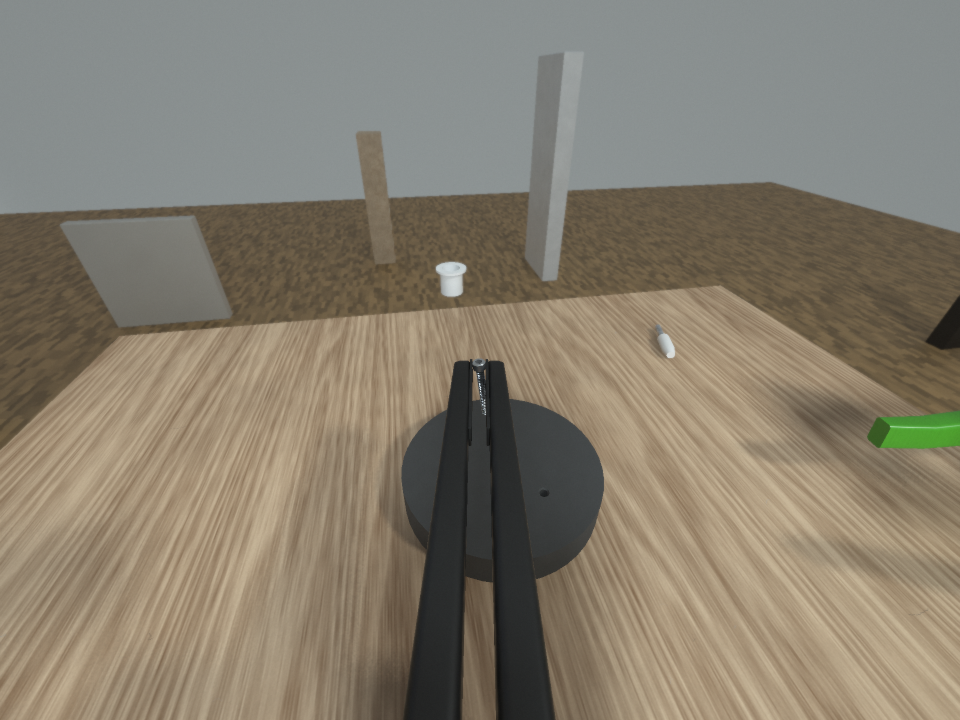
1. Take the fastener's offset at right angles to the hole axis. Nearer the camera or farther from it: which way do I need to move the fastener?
Nearer the camera.

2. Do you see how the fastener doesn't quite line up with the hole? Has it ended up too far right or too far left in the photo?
It's ended up too far left.

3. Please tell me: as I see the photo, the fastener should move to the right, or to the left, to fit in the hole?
To the right

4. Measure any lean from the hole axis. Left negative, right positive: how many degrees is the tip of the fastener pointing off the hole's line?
7°

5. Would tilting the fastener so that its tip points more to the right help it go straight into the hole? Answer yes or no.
no

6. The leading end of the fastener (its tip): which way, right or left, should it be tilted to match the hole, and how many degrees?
Left, 7°
